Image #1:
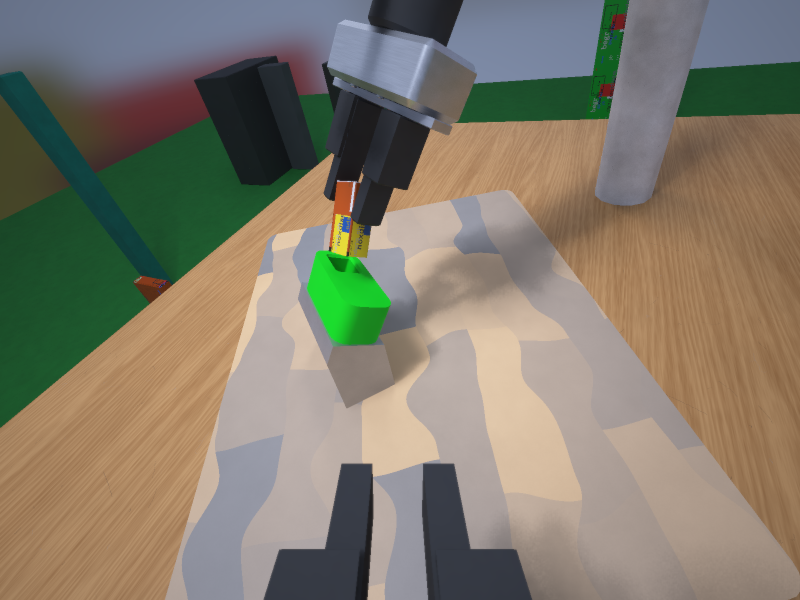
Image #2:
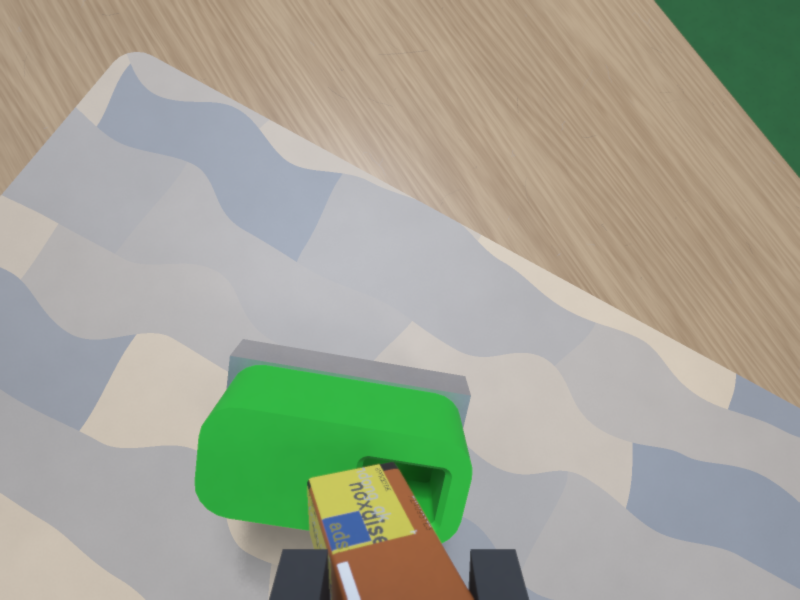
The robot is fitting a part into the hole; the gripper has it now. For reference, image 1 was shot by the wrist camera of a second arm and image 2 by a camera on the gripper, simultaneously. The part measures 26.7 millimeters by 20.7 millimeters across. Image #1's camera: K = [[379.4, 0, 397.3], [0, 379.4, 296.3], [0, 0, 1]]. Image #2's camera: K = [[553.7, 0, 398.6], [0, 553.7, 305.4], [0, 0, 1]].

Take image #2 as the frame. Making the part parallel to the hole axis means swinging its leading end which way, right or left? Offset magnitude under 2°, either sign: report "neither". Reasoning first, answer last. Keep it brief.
Leading end at (353, 499)
30 mm back along its center line: (384, 574)
If it were straight, that would be at (344, 574)
The difference has a component of 39.9 px right
At about 4.06 px/mm, that's 39.9 / 4.06 = 9.8 mm
Its back end leans asin(9.8 / 30) = 19° that way, so its leading end points left
=> Right
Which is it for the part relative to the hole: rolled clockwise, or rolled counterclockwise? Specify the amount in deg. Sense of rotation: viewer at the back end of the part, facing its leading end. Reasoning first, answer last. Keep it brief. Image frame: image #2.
Across its leading end, its midline runs from (308, 509) to (395, 490)
Matched to the hole, that would run from (308, 501) to (395, 496)
So it's rolled about 10° counterclockwise
=> 10° counterclockwise
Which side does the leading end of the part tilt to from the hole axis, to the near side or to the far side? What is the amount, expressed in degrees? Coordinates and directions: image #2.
2° to the near side
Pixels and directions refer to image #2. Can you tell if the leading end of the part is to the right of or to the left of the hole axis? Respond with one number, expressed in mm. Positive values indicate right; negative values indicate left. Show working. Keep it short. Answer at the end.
Leading end at (353, 499), hole at (399, 495)
Gap along the axis ≈ 16.2 mm
Pushed straight in, it lands at (356, 468)
Its miss has a component of 44.0 px left
Scale that way ≈ 3.05 px/mm
Offset = 44.0 / 3.05 = 14.4 mm
=> -14.4
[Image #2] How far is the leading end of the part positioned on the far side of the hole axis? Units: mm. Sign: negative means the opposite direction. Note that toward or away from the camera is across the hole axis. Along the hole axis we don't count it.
-9.3
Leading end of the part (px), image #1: (347, 254)
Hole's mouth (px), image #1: (344, 263)
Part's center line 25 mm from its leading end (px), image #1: (351, 223)
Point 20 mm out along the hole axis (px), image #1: (350, 242)
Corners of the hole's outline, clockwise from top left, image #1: (328, 254), (350, 257), (361, 272), (338, 270)
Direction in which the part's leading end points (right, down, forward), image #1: [-0.15, 0.97, 0.19]
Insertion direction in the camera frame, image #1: [-0.33, 0.84, 0.44]
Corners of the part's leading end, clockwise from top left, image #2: (306, 478), (396, 461), (395, 517), (309, 537)
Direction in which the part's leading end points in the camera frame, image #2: [-0.33, -0.31, 0.89]
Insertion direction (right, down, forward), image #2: [-0.01, -0.28, 0.96]
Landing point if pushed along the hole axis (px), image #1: (342, 271)
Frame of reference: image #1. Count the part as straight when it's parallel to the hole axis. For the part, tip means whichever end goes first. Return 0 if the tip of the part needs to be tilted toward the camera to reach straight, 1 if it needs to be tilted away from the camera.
1
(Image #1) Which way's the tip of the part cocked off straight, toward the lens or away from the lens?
Toward
